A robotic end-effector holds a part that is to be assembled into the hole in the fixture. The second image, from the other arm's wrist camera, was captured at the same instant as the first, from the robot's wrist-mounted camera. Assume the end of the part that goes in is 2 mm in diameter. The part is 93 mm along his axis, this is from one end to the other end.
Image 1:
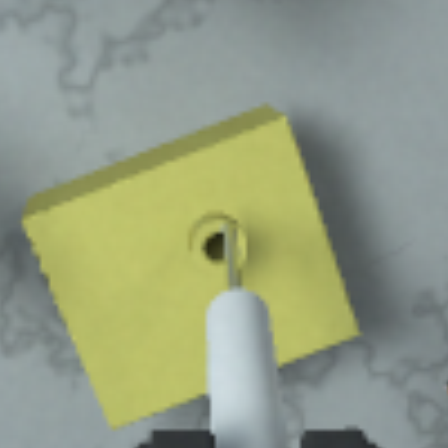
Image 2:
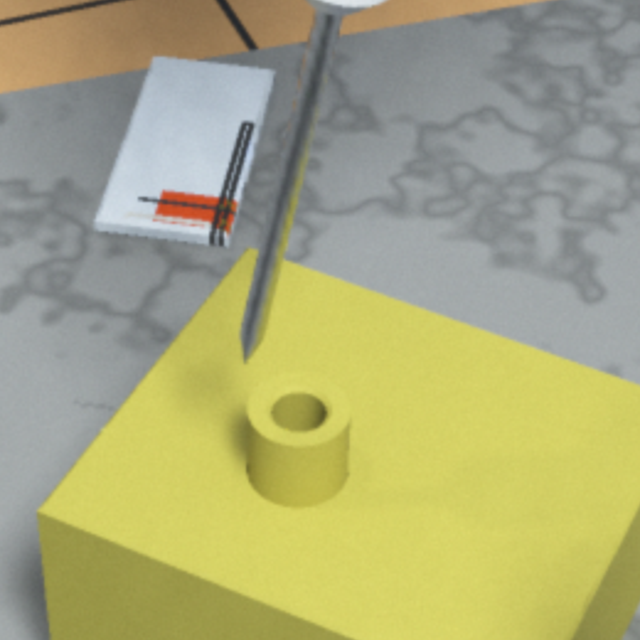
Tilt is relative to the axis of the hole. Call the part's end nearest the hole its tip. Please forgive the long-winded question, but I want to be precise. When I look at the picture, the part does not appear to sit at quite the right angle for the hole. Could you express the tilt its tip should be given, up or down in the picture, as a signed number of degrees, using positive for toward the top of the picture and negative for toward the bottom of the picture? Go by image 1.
-10.0°

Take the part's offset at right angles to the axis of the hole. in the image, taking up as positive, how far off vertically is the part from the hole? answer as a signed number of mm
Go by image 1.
+5.8 mm

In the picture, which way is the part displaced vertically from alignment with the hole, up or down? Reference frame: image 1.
Up

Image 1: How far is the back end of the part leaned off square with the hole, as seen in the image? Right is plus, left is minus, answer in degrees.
-4.1°

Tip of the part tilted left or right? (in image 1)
Right

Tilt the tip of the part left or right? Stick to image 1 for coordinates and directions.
Left
